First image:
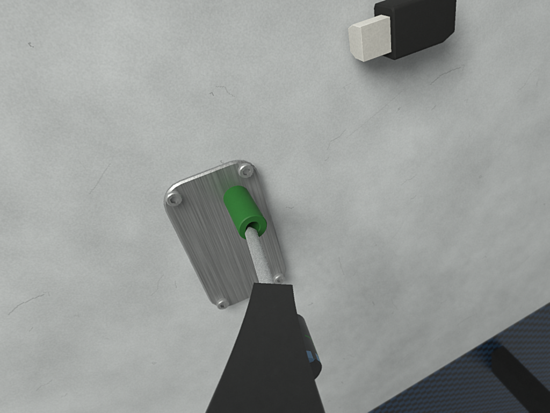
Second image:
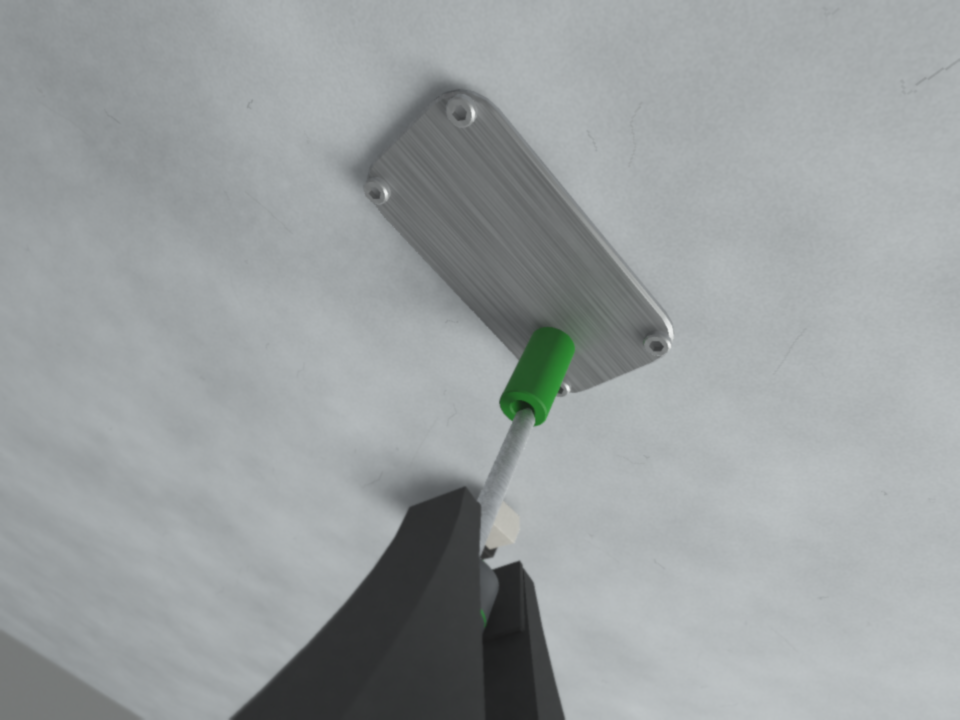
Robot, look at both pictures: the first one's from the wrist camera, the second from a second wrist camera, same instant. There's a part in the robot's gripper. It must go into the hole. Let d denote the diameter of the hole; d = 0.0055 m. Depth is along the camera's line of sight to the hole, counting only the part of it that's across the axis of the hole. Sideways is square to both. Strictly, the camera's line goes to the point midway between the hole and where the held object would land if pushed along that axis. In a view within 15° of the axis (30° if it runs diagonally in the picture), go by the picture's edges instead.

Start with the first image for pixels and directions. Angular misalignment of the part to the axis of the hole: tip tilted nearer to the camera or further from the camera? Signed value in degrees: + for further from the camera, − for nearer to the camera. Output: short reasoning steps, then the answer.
If it were straight, the part would be seen about 39° from end-on
It's seen about 42° from end-on
Its tail end leans 42 - 39 = 3° further from the camera, so its tip points nearer to the camera
Final answer: -3

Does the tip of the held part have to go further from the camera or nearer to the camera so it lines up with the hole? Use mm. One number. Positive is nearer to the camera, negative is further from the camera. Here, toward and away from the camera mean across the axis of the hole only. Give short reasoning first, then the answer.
The first image: tip at (249, 228), hole at (253, 228)
The second image: tip at (528, 410), hole at (522, 409)
Let g be the gap along the axis, d the offset away from the first image's camera, and s the offset to the right in the first image
s ≈ -1.3 mm
In the first image it looks -0.6 mm out along the axis: 0.63 g + 0.77 d + 0.01 s = -0.6
In the second image it looks -0.3 mm out along the axis: 0.76 g - 0.25 d + 0.6 s = -0.3
Solving: g = 0.3 mm, d = -1.0 mm
Final answer: -1.0

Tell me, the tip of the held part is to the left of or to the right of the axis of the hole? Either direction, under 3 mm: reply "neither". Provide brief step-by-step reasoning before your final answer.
Tip at (249, 228), hole at (253, 228)
Gap along the axis ≈ 0.3 mm
Pushed straight in, it lands at (249, 228)
Its miss has a component of 3.3 px to the left
Scale that way ≈ 2.56 px/mm
Offset = 3.3 / 2.56 = 1.3 mm
Final answer: neither
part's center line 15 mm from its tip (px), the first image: (257, 254)
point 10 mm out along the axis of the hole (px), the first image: (261, 243)
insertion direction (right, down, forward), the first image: [-0.35, -0.51, 0.79]
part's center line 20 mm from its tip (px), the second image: (503, 469)
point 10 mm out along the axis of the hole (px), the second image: (508, 440)
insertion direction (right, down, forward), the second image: [0.36, -0.64, 0.68]
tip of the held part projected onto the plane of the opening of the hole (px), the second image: (528, 410)

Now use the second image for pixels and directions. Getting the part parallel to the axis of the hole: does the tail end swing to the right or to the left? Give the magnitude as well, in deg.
1° left

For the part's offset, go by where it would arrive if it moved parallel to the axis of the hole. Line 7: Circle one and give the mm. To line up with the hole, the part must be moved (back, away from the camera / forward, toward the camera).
Back, away from the camera, 0.8 mm
